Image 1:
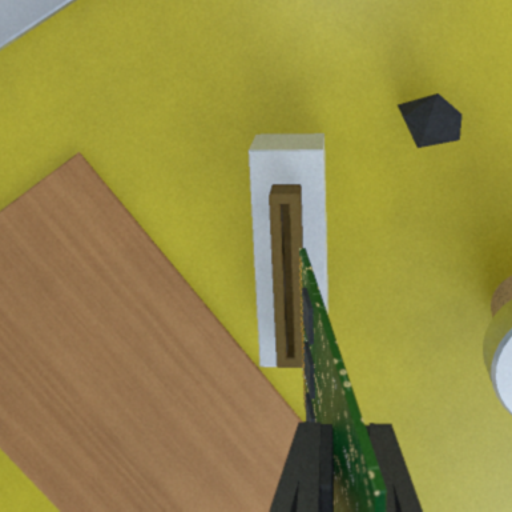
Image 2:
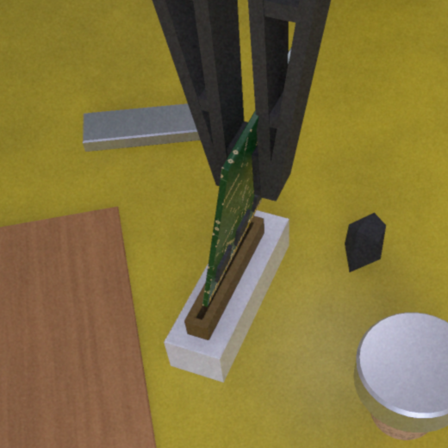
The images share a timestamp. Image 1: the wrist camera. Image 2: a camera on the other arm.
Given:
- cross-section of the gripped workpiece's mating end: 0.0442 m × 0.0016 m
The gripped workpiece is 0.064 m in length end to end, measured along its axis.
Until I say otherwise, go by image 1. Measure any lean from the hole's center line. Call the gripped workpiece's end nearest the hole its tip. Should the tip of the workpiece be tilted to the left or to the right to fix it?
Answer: The tip should be tilted to the right.
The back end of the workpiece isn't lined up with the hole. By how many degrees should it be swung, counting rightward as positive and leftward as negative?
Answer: -13°
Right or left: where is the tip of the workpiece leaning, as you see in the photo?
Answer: left
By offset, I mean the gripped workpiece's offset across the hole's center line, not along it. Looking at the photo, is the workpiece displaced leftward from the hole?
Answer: No
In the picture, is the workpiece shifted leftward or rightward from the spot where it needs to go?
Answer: It's shifted rightward.
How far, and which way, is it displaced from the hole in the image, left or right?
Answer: 6 mm right
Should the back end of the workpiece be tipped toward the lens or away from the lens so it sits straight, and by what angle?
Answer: Toward the lens, 2°
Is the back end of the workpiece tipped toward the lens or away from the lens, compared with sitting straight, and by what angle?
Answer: Away from the lens, 2°
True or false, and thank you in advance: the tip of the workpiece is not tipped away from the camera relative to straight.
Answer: True
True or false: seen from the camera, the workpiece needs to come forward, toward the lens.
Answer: True
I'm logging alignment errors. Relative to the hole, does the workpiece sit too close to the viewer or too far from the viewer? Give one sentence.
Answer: It sits too far from the viewer.
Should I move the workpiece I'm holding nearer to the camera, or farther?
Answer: I should move it nearer.
